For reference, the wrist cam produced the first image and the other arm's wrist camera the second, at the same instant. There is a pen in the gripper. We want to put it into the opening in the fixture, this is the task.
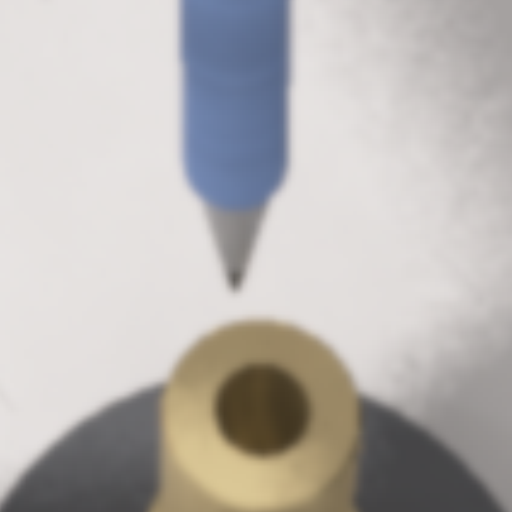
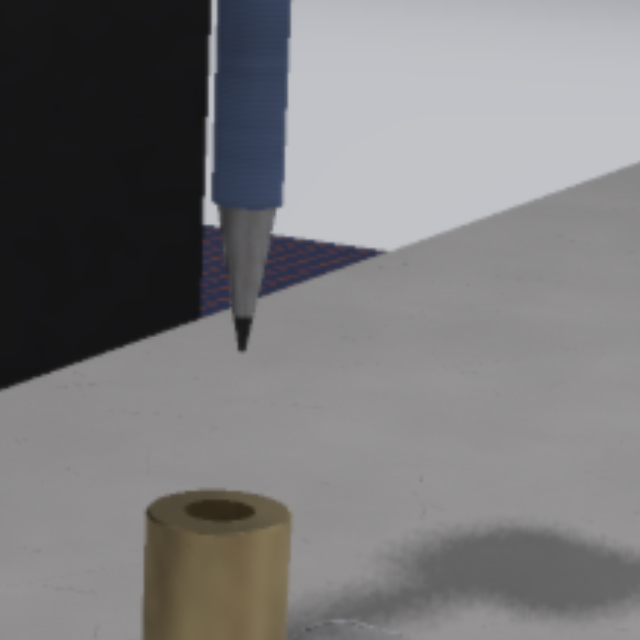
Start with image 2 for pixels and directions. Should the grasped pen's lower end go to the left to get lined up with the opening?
yes

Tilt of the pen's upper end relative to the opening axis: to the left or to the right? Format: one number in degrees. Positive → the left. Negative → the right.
0

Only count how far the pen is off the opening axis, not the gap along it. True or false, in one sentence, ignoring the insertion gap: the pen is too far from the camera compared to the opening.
False, it is not too far from the camera.

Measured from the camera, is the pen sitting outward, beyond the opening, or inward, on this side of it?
Inward
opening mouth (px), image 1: (262, 410)
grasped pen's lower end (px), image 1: (235, 288)
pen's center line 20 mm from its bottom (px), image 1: (235, 169)
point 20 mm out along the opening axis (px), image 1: (267, 310)
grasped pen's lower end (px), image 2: (242, 351)
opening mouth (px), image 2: (219, 510)
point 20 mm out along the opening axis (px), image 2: (224, 373)
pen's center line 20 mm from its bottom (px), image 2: (247, 208)
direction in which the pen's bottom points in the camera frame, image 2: [-0.09, 0.95, 0.30]
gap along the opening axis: 23.8 mm
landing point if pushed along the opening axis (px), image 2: (235, 515)
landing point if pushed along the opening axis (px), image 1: (230, 408)
